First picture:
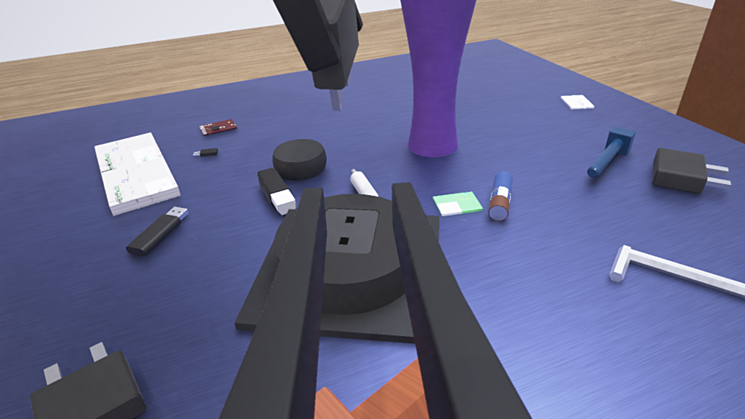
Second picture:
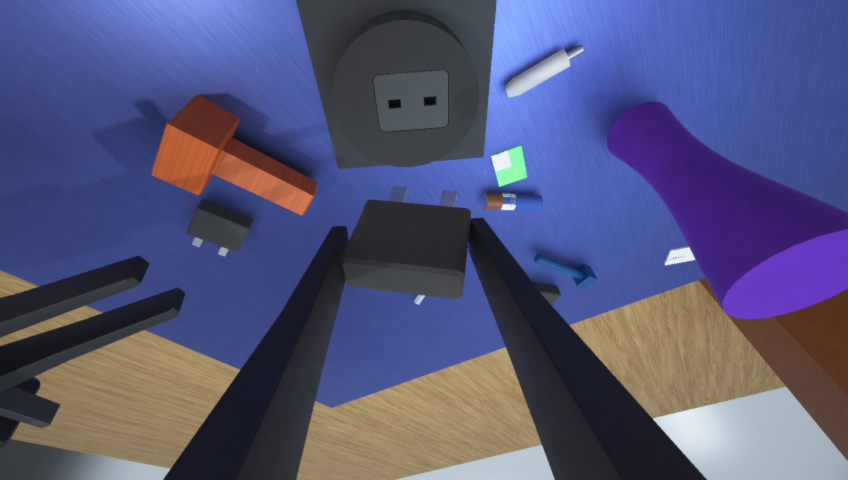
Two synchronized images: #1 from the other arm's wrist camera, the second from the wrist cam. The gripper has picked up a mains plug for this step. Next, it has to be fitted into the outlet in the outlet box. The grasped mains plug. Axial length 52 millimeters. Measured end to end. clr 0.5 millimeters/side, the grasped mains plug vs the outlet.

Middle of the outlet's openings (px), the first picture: (347, 229)
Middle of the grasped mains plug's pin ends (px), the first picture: (342, 95)
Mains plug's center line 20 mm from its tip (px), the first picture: (337, 61)
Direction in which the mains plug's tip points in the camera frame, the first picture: [0.07, 0.66, 0.74]
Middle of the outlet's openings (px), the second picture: (412, 102)
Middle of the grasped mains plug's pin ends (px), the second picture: (424, 191)
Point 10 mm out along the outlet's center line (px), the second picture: (413, 109)
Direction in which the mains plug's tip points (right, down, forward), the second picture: [0.17, -0.69, 0.70]
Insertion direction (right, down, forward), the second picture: [-0.06, -0.69, 0.72]
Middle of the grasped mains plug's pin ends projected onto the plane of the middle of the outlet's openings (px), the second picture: (414, 107)
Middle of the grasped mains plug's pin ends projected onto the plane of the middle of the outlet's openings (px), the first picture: (352, 229)
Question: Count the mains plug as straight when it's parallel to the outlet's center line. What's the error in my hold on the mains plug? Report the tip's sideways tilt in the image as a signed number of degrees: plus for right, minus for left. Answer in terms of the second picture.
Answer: 13°
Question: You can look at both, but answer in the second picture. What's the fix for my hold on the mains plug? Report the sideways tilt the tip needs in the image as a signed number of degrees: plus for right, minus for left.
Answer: -13°
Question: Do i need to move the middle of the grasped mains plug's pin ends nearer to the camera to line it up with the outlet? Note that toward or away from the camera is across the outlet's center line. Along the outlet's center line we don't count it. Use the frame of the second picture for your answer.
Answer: Yes
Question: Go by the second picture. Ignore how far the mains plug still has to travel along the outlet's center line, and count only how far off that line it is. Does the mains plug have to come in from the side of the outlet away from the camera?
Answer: Yes
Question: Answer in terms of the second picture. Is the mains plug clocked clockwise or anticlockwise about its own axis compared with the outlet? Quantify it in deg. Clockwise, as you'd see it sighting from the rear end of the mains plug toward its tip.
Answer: 2 degrees clockwise
